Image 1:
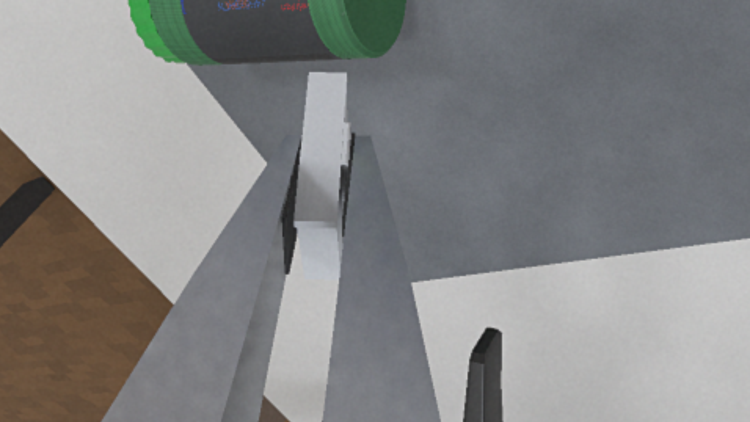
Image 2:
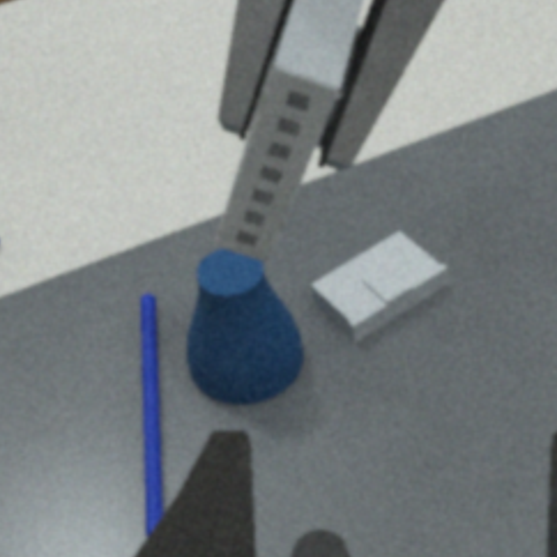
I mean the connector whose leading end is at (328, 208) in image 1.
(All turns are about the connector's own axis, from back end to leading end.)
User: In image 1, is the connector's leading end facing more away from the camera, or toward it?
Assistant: Away
